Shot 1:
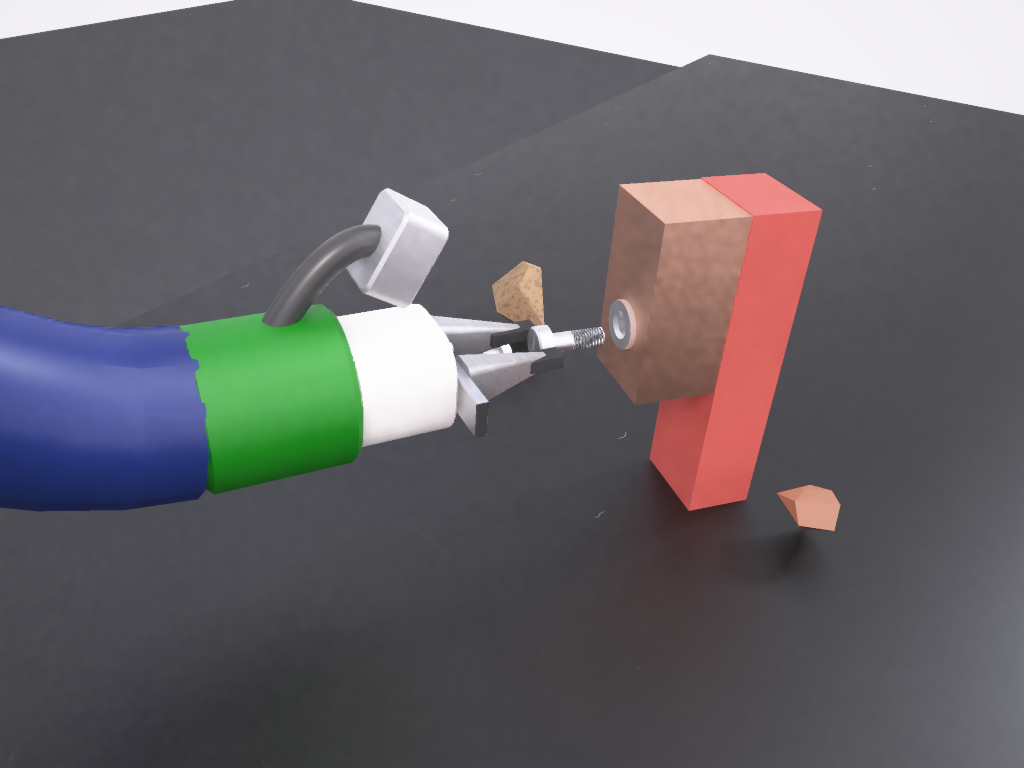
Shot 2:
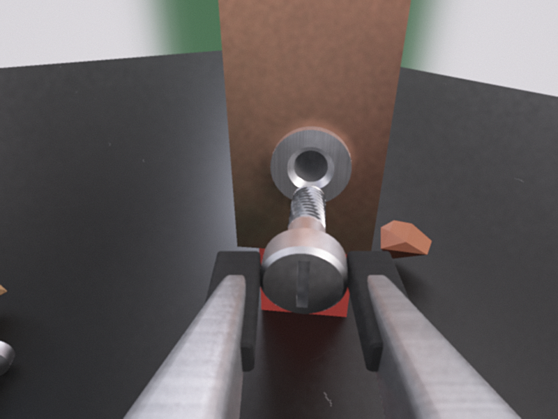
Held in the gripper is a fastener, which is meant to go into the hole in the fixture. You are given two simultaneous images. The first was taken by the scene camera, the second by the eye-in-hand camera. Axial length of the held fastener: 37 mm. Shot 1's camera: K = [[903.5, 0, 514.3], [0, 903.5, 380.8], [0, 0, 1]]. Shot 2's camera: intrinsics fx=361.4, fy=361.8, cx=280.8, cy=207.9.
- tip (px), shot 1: [601, 336]
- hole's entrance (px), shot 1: [619, 324]
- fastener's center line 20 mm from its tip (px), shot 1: [564, 341]
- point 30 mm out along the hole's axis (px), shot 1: [564, 331]
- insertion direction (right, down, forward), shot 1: [0.94, -0.13, 0.31]
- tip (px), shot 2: [308, 198]
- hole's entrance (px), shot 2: [310, 169]
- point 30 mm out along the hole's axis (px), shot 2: [304, 220]
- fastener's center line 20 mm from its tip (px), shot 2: [306, 238]
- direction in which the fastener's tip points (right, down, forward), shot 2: [0.10, -0.52, 0.85]
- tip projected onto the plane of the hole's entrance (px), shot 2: [310, 184]
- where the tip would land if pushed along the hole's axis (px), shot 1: [618, 334]
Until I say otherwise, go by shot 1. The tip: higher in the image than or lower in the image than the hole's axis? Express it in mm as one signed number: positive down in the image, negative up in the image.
+5
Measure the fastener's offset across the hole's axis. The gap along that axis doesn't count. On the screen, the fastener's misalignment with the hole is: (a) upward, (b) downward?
(b) downward
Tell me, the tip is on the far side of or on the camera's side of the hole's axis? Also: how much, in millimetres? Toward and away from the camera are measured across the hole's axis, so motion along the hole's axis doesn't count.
3 mm to the far side
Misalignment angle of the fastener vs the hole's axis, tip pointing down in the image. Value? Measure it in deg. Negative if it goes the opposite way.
-1
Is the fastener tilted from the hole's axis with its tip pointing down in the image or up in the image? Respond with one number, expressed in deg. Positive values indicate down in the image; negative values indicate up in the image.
-1
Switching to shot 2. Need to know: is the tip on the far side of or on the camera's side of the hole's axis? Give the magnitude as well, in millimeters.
5 mm to the far side
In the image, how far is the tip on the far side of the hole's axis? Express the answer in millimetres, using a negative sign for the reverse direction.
+5
